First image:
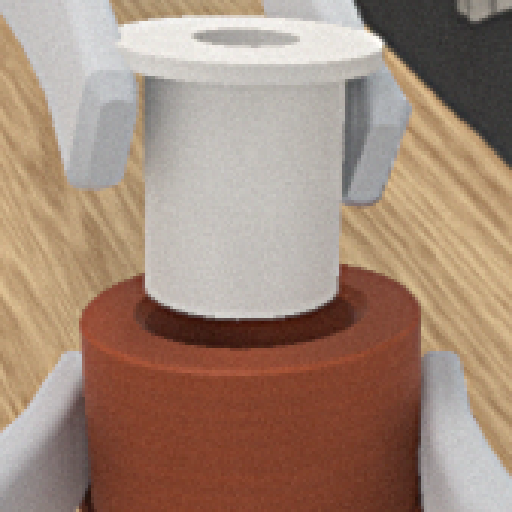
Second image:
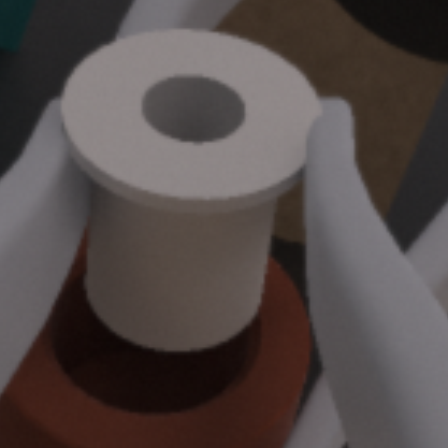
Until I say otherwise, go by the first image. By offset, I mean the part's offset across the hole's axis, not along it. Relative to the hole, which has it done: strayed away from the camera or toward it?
toward
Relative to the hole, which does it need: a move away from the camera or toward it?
away
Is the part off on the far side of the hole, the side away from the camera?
No
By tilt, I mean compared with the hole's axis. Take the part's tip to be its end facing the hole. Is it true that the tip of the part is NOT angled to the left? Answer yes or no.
no
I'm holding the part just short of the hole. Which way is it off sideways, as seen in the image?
Left.
